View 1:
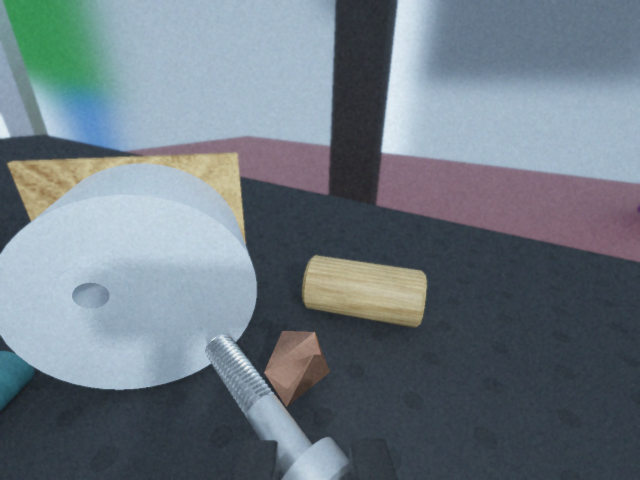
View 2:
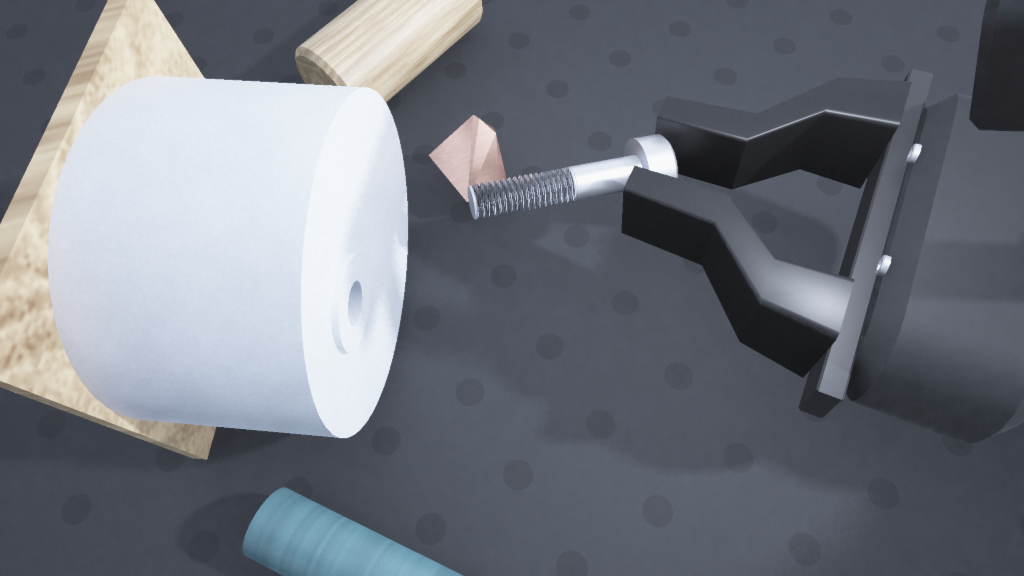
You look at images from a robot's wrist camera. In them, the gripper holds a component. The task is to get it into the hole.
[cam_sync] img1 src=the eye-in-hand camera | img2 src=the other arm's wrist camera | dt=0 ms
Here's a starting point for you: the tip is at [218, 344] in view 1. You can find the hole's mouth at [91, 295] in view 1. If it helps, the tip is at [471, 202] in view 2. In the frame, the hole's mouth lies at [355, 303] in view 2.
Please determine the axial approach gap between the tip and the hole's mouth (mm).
21

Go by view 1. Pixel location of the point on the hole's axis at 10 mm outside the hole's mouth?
[82, 313]

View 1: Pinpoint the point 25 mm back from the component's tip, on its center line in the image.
[255, 398]

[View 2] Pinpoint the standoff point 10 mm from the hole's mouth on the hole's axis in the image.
[398, 306]

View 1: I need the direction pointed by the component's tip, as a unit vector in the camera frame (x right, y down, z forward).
[-0.66, -0.43, 0.62]

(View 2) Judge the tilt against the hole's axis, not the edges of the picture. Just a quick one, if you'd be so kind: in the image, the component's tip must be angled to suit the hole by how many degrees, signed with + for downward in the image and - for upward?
-15.3°

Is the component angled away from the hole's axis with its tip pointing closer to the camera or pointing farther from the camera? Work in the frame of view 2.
closer

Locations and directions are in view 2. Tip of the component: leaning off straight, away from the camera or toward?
Toward

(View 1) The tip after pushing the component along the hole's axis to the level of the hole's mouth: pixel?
[214, 308]

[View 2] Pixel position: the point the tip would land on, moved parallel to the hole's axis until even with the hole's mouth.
[396, 197]

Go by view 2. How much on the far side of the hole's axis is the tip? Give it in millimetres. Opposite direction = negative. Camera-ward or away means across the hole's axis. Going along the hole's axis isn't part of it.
31

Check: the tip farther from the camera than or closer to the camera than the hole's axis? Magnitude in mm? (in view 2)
31 mm farther

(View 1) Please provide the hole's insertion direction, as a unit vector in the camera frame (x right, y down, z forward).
[-0.36, -0.41, 0.84]
